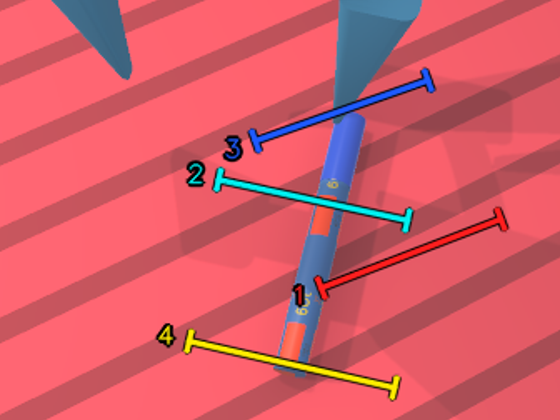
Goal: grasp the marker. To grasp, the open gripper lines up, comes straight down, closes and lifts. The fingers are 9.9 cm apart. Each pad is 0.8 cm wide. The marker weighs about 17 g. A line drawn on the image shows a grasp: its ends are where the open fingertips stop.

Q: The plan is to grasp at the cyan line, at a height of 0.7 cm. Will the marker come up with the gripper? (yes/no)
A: yes
